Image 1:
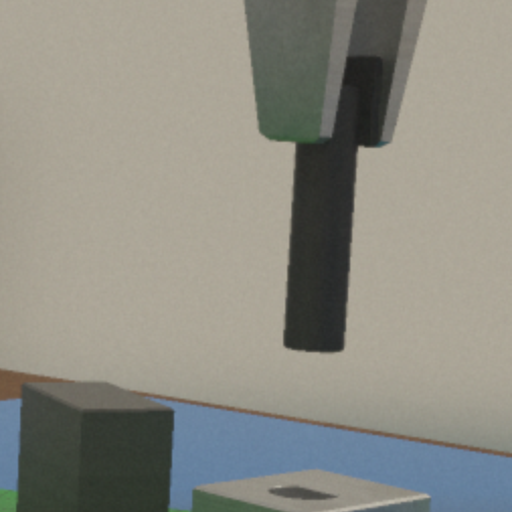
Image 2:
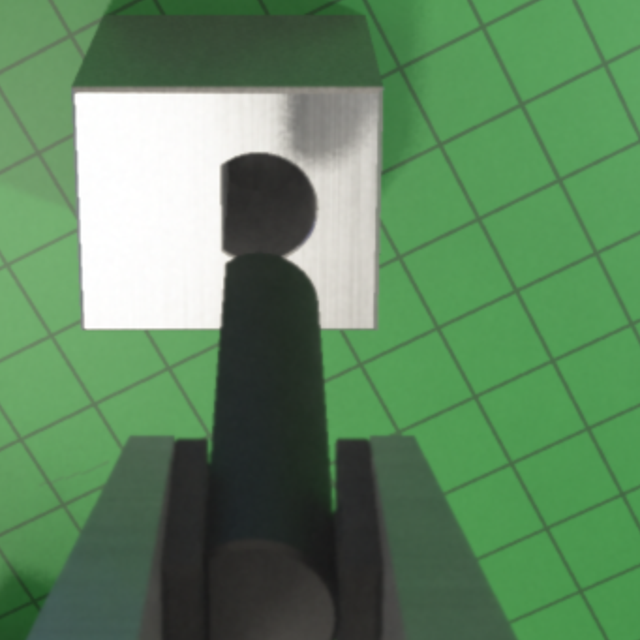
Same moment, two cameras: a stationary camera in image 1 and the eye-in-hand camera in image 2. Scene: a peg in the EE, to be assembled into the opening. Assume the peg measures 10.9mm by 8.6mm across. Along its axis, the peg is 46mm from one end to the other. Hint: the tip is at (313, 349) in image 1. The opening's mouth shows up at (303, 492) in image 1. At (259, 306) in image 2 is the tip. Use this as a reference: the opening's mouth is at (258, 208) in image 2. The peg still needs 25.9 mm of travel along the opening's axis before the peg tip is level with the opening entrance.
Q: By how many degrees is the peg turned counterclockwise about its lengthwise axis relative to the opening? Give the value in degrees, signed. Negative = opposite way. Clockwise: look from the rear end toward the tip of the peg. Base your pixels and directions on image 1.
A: 0

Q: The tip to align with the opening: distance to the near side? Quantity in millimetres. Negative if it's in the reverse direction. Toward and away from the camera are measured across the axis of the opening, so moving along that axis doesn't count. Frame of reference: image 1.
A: -0.5

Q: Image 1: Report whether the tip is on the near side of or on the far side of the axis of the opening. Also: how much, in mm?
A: 0.5 mm to the near side

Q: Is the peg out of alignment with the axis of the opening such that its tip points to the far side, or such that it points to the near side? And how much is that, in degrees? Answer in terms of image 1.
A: 0 deg
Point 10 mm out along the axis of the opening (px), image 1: (307, 437)
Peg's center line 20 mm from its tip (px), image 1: (321, 235)
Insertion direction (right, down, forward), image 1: [-0.07, 0.99, 0.13]
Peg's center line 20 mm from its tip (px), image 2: (257, 413)
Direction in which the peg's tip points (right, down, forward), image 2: [0.00, -0.30, 0.95]
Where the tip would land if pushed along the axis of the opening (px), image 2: (261, 204)
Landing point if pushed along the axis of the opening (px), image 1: (304, 492)

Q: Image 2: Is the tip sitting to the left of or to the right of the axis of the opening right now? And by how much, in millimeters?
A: 0.3 mm right

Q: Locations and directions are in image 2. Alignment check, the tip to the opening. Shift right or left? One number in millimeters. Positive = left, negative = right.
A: 0.3
